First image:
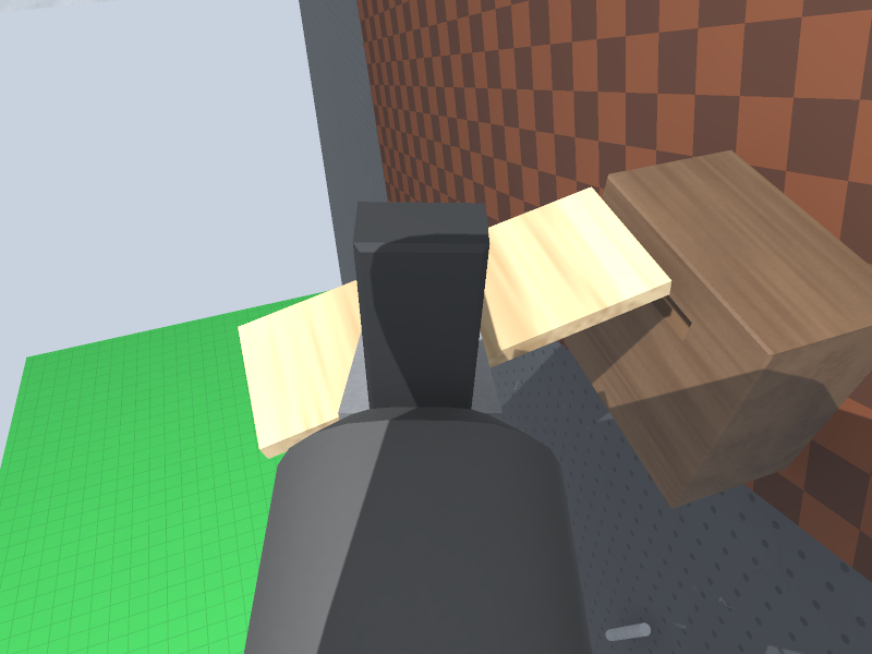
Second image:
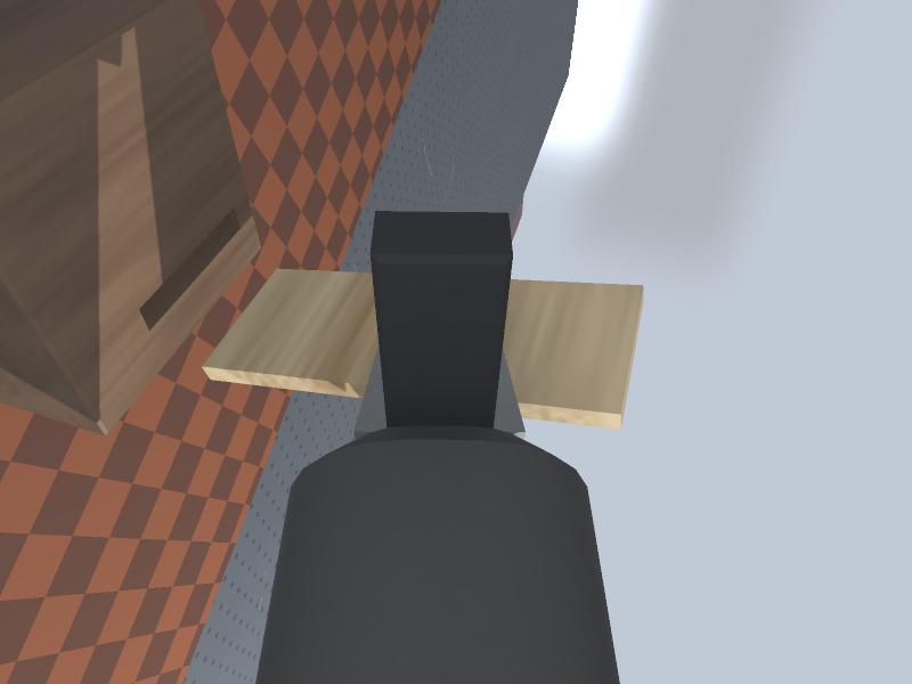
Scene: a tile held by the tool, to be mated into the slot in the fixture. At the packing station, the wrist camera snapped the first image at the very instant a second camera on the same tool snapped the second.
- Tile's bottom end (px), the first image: (628, 236)
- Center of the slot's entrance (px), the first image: (644, 280)
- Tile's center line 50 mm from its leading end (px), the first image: (384, 335)
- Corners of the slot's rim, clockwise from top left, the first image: (609, 225), (691, 322), (682, 341), (604, 244)
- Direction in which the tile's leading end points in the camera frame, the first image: [0.93, -0.37, 0.06]
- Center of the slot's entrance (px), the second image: (194, 265)
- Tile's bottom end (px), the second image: (244, 320)
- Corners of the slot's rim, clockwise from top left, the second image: (234, 207), (240, 228), (149, 331), (139, 309)
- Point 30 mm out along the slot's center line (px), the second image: (340, 301)
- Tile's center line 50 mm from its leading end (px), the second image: (479, 339)
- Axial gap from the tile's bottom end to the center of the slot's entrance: 7.1 mm
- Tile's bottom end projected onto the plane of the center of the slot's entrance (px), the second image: (213, 312)
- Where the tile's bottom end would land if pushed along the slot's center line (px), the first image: (661, 229)
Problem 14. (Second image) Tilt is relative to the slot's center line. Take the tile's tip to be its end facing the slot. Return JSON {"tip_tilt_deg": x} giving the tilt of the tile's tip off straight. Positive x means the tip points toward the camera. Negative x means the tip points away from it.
{"tip_tilt_deg": -10}
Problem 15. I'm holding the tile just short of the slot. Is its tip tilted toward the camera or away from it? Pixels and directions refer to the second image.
Away from the camera.
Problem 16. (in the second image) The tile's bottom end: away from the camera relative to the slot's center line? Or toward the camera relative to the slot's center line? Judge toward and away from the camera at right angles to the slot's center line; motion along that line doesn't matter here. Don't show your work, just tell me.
Away
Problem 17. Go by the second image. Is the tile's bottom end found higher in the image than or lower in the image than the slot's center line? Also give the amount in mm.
Lower, 8.0 mm
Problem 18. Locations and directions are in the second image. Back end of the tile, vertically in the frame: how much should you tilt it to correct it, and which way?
9°, down
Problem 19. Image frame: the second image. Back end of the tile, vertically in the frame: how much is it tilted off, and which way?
9°, up
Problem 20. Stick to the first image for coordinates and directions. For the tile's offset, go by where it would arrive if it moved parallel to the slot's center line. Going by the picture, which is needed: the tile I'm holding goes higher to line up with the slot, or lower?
lower
